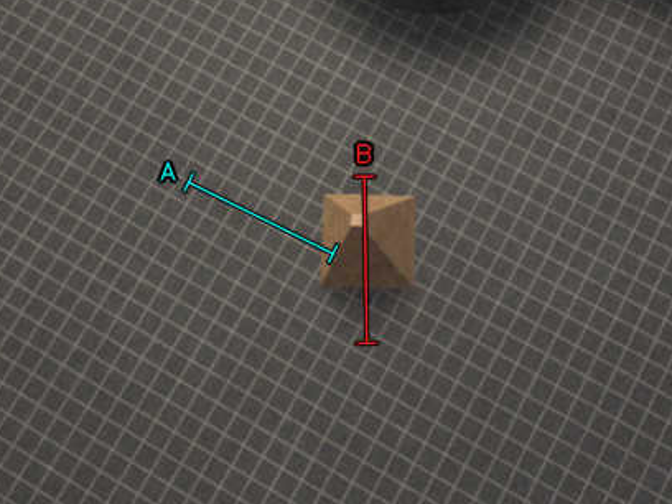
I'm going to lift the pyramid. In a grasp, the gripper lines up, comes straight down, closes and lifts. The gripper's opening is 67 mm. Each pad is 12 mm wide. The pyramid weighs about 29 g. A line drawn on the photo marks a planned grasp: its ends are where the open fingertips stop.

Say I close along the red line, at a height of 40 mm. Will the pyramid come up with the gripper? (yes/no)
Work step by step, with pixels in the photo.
Open fingertips: (364, 176) and (366, 343)
Way in: clear.
The fingers overlap it by 27 mm from their tips.
Width at the pads: 19 mm
Once gripped, the pads press on it about 15° from head-on.
Weight: about 29 g
Center of mass: (365, 236), 1 mm horizontally from the middle of where it's gripped
The pads can hold that.
Answer: yes
